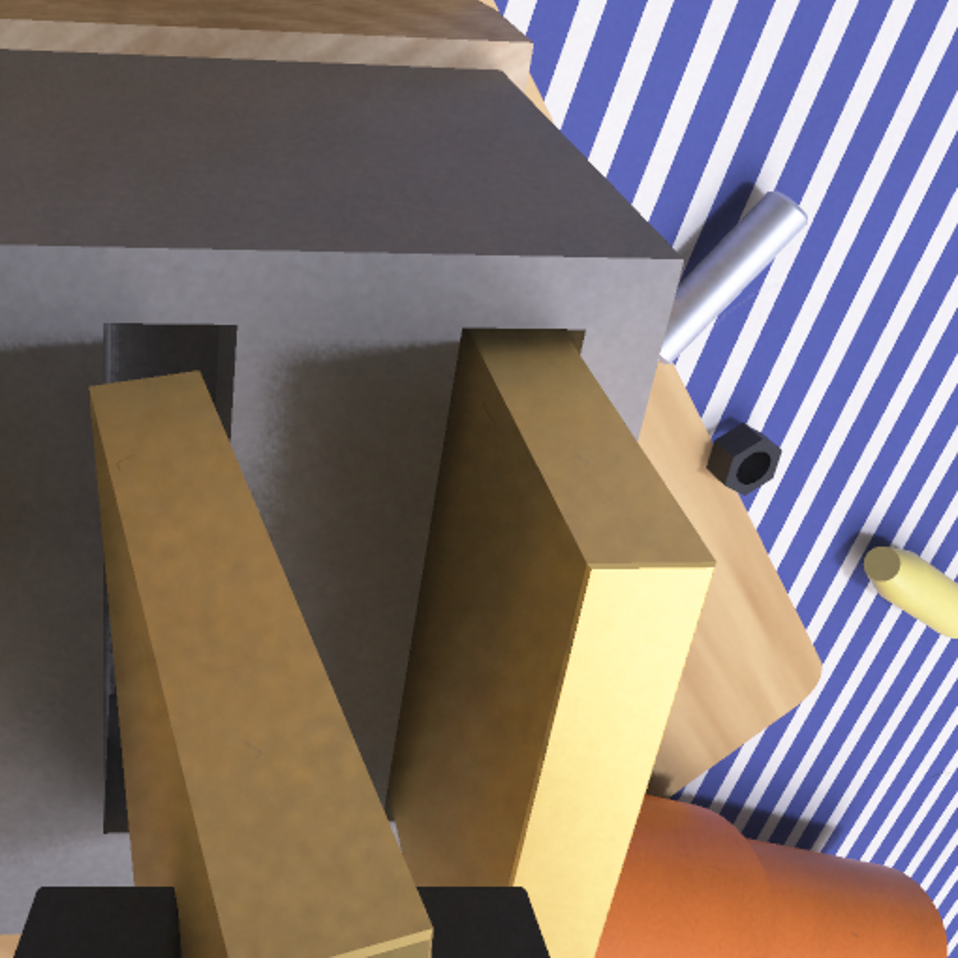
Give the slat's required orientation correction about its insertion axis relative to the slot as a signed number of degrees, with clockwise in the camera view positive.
4°
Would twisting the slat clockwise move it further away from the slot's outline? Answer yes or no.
No
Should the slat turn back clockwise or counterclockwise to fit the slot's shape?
clockwise
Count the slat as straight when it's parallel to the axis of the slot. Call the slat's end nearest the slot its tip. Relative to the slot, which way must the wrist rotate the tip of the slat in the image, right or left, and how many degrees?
Right, 10 degrees
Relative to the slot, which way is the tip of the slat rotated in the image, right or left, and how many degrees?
Left, 10 degrees
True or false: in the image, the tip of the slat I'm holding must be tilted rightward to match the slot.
True
